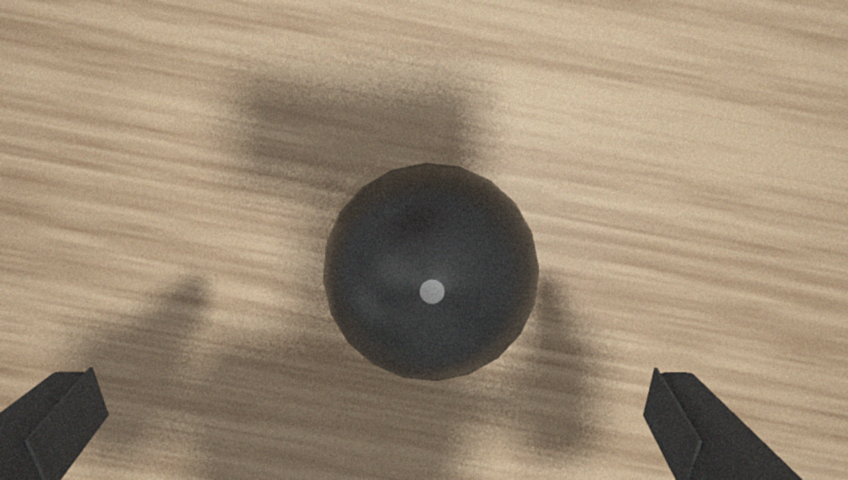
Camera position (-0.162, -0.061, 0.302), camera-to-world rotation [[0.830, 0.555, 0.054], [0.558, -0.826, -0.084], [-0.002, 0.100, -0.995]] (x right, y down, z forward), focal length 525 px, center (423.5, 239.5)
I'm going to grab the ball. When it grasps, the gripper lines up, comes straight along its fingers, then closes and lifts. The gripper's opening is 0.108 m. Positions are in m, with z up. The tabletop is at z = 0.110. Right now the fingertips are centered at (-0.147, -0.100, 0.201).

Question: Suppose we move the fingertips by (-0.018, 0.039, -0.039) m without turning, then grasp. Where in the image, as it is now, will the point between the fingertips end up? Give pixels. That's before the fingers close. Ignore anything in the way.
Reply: (414, 178)

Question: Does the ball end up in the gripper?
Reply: No.
